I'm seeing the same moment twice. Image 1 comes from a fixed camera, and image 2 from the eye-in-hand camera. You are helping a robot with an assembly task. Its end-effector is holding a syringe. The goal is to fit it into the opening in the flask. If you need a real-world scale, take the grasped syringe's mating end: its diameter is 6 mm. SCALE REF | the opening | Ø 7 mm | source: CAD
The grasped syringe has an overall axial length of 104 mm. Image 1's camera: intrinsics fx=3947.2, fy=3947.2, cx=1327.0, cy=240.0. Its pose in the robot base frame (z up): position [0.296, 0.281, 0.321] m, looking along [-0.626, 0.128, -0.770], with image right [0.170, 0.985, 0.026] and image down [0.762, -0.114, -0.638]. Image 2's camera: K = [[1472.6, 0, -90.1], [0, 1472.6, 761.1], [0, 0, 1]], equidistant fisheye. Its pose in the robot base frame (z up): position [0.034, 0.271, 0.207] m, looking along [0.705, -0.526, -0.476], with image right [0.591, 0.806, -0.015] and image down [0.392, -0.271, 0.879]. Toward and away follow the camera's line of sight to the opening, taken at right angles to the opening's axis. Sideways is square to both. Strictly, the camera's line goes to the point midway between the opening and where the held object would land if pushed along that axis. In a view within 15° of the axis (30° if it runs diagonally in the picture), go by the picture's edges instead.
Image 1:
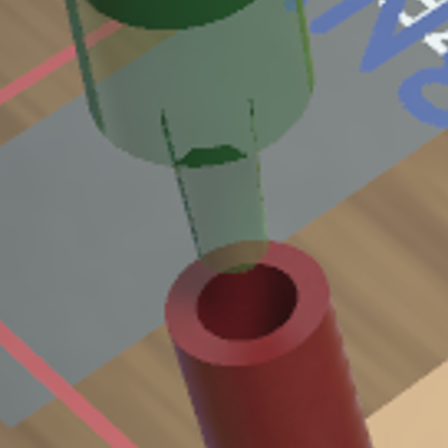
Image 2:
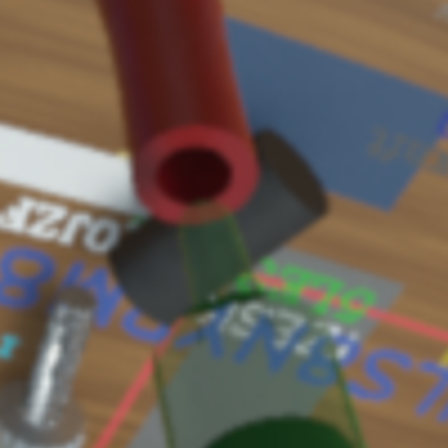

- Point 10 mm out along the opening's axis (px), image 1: (220, 210)
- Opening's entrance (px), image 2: (194, 176)
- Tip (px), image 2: (205, 222)
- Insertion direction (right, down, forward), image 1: [-0.03, 0.64, 0.77]
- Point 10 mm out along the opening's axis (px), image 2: (207, 250)
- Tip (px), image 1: (232, 246)
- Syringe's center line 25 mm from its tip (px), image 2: (262, 434)
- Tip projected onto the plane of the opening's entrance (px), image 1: (249, 304)
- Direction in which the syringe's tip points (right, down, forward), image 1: [-0.09, 0.64, 0.77]
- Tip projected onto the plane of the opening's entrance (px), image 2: (196, 177)
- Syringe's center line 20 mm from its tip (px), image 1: (194, 51)
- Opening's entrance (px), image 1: (247, 302)
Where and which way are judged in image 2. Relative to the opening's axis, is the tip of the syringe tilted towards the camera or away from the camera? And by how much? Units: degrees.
Away, 0.7°
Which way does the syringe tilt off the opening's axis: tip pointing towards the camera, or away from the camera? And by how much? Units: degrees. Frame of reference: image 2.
Away, 0.7°
